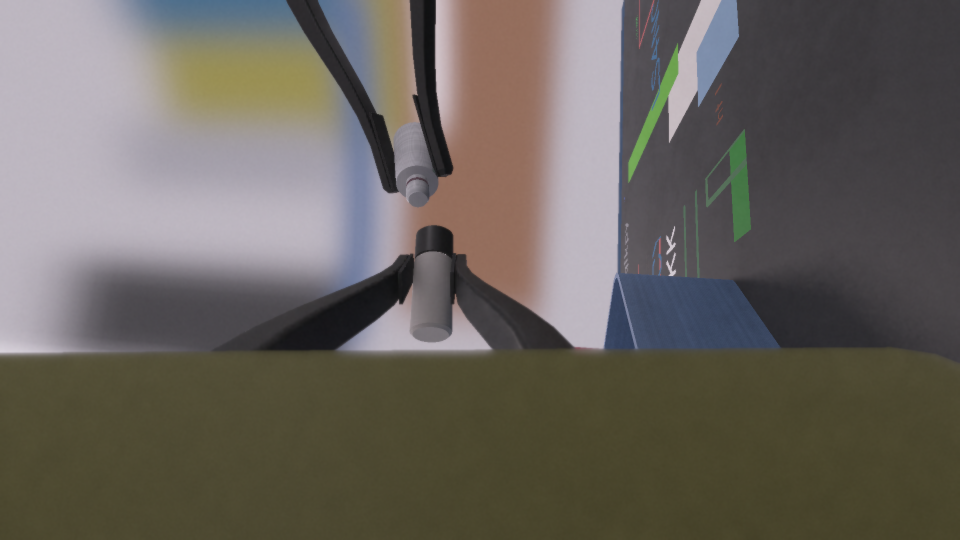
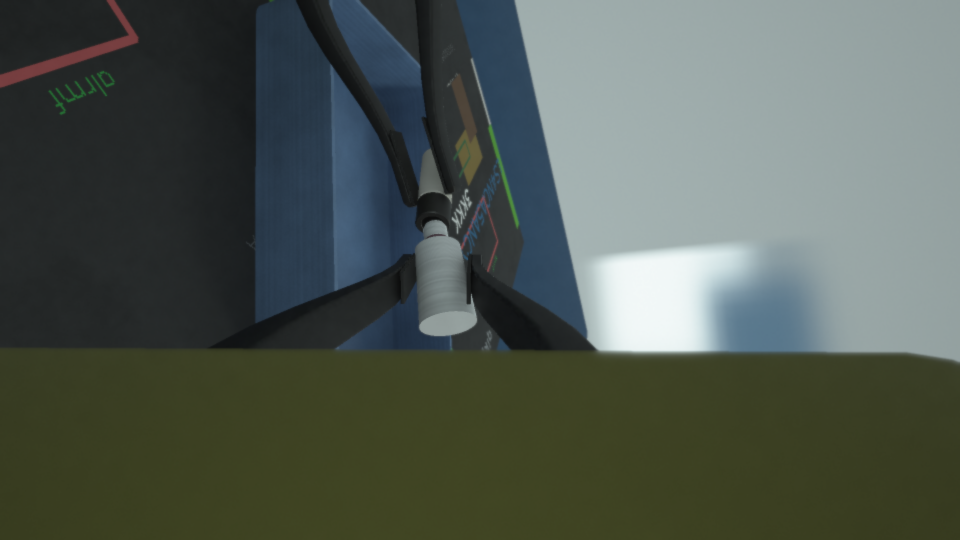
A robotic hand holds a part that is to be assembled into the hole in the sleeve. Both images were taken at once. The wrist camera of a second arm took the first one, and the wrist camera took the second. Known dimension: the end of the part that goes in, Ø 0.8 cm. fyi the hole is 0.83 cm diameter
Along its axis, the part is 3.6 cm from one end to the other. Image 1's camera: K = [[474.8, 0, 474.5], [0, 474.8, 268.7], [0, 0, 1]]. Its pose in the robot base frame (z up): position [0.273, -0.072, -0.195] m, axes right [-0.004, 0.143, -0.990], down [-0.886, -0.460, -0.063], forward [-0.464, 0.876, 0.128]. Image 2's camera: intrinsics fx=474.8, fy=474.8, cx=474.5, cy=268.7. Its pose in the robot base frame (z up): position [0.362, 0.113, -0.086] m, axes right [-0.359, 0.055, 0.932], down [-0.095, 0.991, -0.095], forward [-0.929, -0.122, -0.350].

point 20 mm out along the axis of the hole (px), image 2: (429, 267)
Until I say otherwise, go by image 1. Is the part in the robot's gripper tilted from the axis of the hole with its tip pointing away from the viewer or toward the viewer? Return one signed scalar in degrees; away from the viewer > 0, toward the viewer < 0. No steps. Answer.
-11.4
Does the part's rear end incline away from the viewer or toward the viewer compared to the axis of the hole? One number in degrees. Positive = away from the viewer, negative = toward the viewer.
11.4
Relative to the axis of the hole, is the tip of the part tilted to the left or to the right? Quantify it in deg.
right, 4.1°
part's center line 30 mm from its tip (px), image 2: (445, 305)
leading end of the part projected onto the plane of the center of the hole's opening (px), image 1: (416, 221)
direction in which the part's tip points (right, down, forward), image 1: [0.11, 0.72, -0.68]
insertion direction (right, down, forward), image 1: [0.01, 0.84, -0.54]
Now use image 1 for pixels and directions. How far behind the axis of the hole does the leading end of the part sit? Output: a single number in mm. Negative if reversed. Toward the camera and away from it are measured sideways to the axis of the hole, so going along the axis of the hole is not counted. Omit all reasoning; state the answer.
-7.2
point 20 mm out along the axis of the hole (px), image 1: (436, 192)
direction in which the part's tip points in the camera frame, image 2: [-0.16, -0.86, 0.49]
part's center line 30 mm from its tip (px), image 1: (416, 151)
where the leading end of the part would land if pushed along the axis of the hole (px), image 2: (435, 206)
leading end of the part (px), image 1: (418, 199)
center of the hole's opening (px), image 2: (432, 224)
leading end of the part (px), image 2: (434, 225)
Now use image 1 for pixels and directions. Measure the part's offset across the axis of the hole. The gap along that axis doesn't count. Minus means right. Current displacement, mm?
6.4 mm
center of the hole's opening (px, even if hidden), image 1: (434, 235)
